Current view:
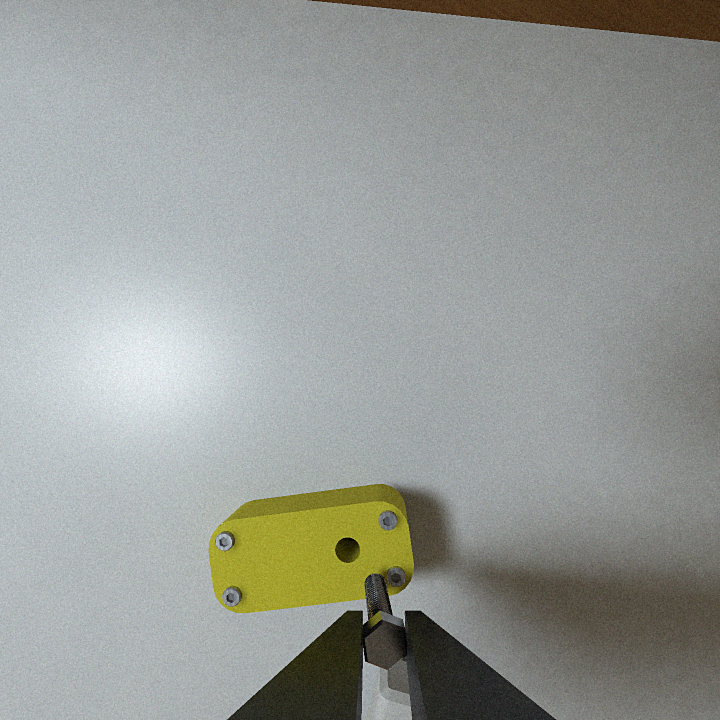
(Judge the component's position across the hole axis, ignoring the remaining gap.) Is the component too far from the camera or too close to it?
Too far from the camera, by 6 mm.

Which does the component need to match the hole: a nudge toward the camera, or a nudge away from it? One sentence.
It needs a nudge toward the camera.

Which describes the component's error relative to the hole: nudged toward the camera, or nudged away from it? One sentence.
It's nudged away from the camera.

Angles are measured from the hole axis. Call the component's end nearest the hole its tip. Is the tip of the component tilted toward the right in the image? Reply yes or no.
no

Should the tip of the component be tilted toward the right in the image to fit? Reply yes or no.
yes

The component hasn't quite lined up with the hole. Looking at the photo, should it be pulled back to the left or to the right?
It should be pulled back to the left.

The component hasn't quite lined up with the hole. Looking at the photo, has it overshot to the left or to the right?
It has overshot to the right.

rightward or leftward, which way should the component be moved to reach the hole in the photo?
leftward
